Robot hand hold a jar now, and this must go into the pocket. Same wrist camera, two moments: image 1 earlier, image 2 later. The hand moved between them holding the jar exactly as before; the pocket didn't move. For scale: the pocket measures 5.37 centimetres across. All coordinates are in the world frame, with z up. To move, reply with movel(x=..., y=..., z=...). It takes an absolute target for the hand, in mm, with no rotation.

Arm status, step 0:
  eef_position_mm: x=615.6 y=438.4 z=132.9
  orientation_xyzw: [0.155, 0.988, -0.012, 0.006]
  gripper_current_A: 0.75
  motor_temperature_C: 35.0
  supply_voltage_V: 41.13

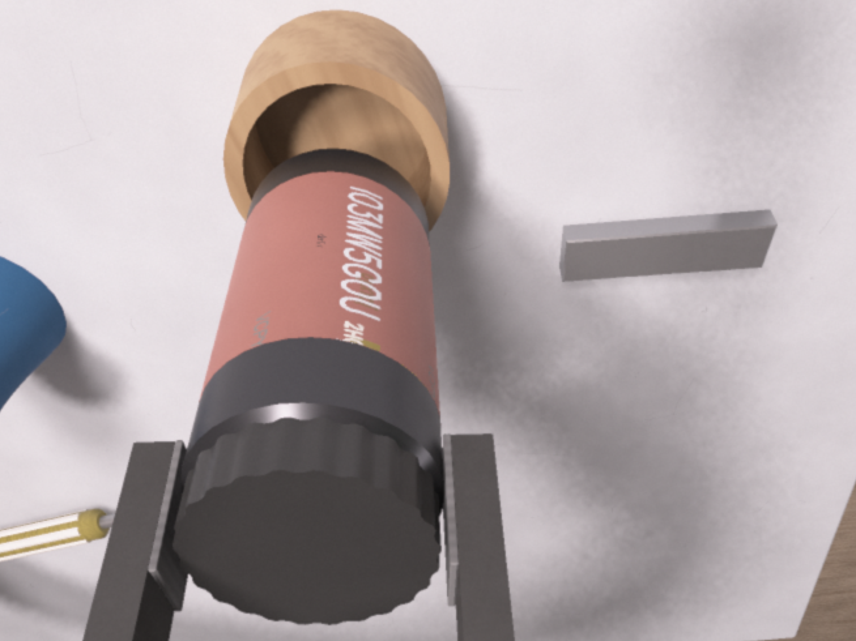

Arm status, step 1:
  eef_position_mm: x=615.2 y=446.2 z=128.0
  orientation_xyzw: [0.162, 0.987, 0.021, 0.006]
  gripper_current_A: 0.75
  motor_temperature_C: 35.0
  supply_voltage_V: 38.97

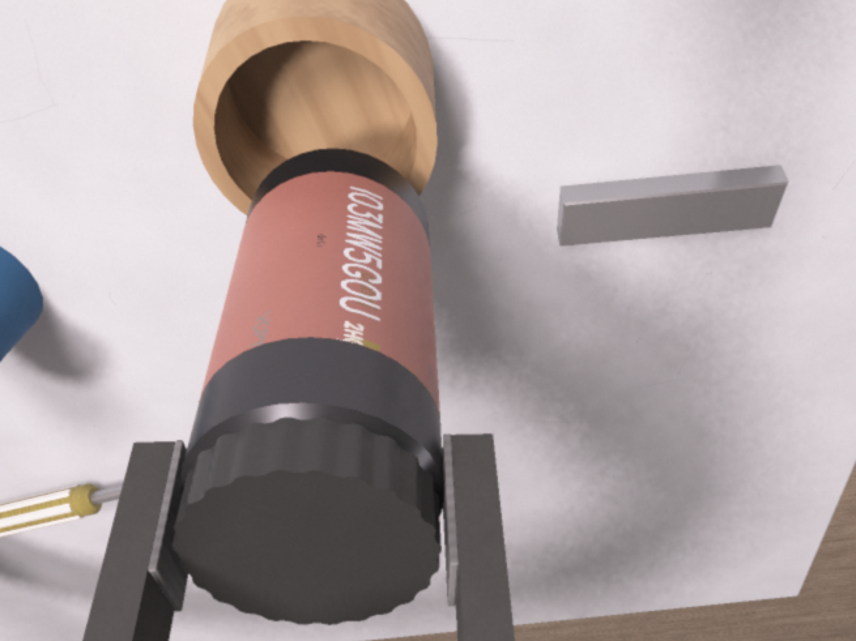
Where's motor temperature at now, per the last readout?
35.0 C
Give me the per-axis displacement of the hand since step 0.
x=-0.4 y=7.8 z=-4.9
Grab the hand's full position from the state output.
x=615.2 y=446.2 z=128.0
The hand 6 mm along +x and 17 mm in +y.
movel(x=621.2, y=463.2, z=128.0)
